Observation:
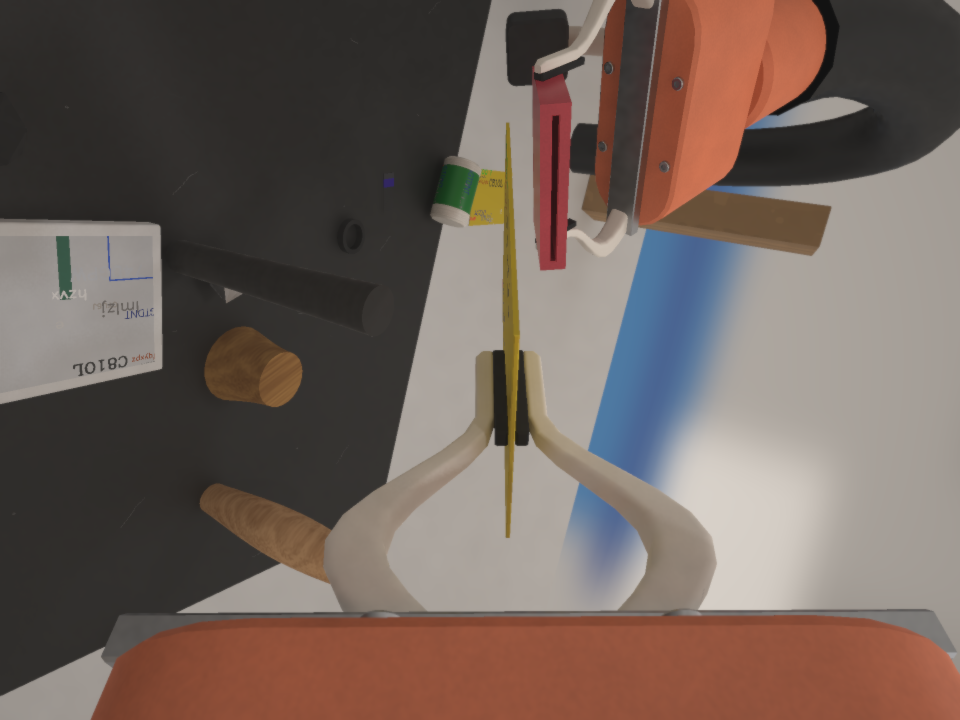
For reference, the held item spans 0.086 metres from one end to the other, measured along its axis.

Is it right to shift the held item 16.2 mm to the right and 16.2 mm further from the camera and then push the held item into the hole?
No. Swing the held item's tail end 2.5° further from the camera, pivoting on its tip. Roll it 3.7° anticlockwise, as seen from its tail end. Then make that move, and push it straight in.
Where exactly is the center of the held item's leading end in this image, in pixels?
(505, 218)
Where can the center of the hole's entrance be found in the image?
(554, 195)
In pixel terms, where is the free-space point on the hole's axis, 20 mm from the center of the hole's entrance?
(560, 225)
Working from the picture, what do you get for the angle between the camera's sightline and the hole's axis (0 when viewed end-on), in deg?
28.7°
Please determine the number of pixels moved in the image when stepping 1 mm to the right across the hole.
2.9
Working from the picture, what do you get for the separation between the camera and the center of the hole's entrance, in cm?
20.8 cm
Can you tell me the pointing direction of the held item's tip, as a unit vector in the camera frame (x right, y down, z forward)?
[0.02, -0.67, 0.74]
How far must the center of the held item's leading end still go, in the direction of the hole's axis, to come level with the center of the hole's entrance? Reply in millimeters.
38.0 mm
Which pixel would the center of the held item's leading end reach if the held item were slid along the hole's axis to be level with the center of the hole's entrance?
(501, 160)
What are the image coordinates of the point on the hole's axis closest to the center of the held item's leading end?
(566, 256)
